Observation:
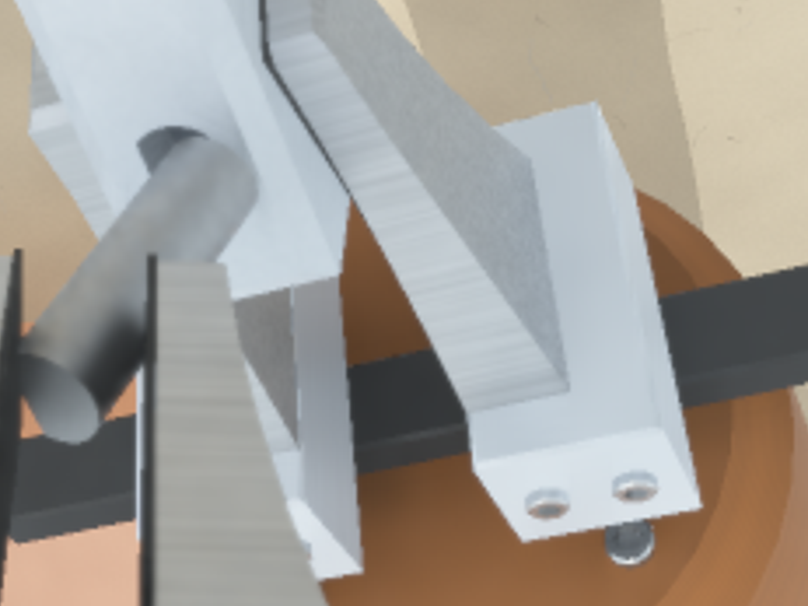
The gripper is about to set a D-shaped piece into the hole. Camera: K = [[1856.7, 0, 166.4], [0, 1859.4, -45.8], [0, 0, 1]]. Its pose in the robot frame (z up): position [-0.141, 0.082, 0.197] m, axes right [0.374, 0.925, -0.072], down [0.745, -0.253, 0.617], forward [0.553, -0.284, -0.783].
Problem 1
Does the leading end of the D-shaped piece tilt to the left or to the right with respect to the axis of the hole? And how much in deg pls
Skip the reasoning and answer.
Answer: right, 16°
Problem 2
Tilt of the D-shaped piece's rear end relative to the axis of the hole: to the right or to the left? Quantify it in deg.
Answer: left, 16°
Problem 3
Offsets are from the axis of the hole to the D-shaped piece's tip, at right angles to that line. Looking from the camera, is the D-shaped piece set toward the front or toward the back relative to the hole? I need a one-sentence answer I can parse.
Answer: It is set toward the front.
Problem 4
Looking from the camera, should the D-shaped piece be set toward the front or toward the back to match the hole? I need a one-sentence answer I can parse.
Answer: It should be set toward the back.
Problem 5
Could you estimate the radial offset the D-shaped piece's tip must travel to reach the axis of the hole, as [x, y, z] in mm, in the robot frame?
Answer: [-0.7, -2.5, -0.2]
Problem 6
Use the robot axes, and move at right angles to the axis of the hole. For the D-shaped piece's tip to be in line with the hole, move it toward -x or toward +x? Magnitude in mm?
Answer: -x, 1 mm
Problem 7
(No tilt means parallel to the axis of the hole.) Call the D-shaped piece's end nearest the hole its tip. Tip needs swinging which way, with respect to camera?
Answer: Away from the camera.
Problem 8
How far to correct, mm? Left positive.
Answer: 3 mm
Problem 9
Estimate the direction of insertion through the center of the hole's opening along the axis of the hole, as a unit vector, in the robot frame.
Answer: [0.24, 0.00, -0.97]
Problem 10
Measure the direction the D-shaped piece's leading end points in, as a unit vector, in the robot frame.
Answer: [0.20, 0.35, -0.92]
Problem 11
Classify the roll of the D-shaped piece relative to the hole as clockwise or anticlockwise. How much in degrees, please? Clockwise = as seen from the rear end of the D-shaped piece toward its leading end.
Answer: anticlockwise, 2°
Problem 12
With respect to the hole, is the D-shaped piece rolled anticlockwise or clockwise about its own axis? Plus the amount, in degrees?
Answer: anticlockwise, 2°
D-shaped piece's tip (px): (212, 178)
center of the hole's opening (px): (179, 171)
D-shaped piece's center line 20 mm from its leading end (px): (78, 358)
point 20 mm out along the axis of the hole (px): (132, 333)
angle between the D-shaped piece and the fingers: 31°
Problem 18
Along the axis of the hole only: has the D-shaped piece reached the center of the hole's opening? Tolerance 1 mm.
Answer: yes
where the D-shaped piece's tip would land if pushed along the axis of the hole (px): (214, 171)
